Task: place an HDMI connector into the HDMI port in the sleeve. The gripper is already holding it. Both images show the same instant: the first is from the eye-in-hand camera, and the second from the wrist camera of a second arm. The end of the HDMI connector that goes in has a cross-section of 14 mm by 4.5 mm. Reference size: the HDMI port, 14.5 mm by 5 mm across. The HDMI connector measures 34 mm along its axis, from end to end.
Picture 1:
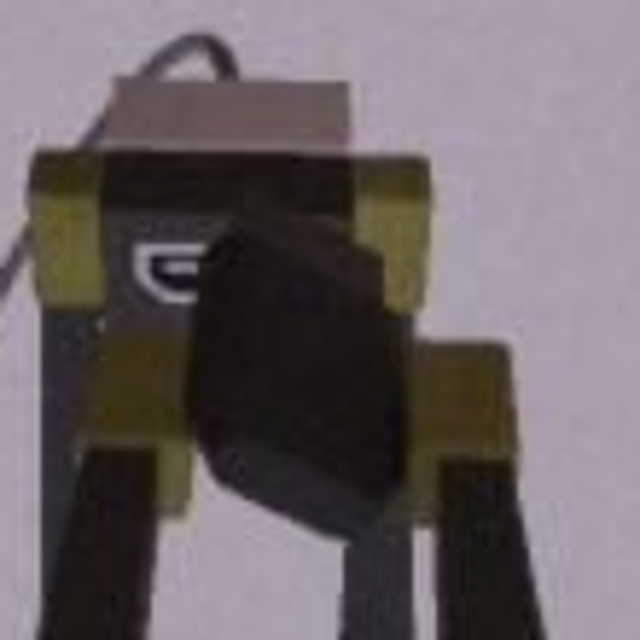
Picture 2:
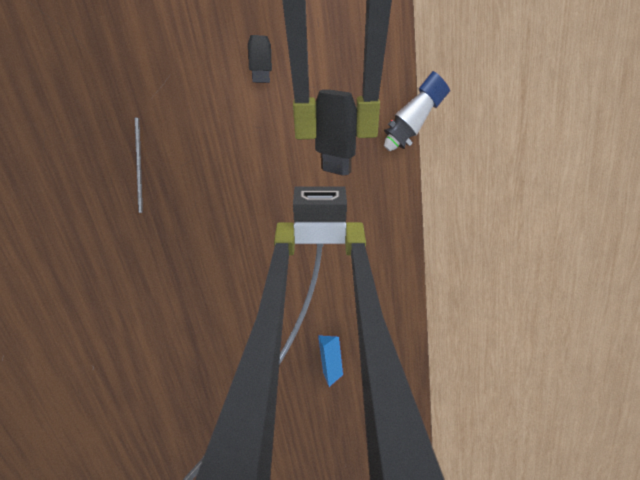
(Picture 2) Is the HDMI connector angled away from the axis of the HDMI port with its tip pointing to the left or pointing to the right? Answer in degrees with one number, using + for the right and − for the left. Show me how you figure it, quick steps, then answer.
Tip at (335, 171)
30 mm back along its center line: (335, 102)
If it were straight, that would be at (337, 104)
The difference has a component of 2.0 px to the left
At about 2.54 px/mm, that's 2.0 / 2.54 = 0.8 mm
Its rear end leans asin(0.8 / 30) = 2° that way, so its tip points to the right
Answer: 2
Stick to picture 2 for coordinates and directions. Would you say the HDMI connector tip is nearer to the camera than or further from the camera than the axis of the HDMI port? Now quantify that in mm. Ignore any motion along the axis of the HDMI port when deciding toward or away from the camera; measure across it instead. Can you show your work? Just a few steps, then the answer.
Picture 2: tip at (335, 171), HDMI port at (319, 195)
Picture 1: tip at (301, 236), HDMI port at (226, 274)
Let g be the gap along the axis, d the offset away from picture 2's camera, and s the offset to the right in picture 2
s ≈ 6.5 mm
In picture 2 it looks 10.6 mm out along the axis: 0.83 g + 0.56 d - 0.01 s = 10.6
In picture 1 it looks -3.6 mm out along the axis: 0.62 g - 0.79 d = -3.6
Solving: g = 6.4 mm, d = 9.6 mm
Answer: Further, 9.6 mm
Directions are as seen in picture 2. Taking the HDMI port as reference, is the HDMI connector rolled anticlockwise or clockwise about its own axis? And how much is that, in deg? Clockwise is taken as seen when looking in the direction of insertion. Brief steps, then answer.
Across its tip, its midline runs from (321, 168) to (348, 174)
Matched to the HDMI port, that would run from (319, 171) to (350, 171)
So it's rolled about 30° clockwise
Answer: Clockwise, 30°
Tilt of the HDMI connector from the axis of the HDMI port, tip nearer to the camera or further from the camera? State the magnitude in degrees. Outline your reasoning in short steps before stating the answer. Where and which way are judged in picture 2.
If it were straight, the HDMI connector would be seen about 60° from end-on
It's seen about 63° from end-on
Its rear end leans 63 - 60 = 3° further from the camera, so its tip points nearer to the camera
Answer: Nearer, 3°
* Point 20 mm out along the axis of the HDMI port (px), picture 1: (220, 419)
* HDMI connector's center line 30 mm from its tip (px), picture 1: (294, 457)
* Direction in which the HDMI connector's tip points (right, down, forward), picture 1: [0.02, -0.62, 0.78]
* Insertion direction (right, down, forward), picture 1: [0.00, -0.67, 0.75]
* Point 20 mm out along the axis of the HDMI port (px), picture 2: (319, 153)
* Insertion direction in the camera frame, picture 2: [0.00, 0.75, 0.66]
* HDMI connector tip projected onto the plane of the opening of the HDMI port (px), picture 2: (334, 183)
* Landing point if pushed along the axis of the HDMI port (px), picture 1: (301, 193)
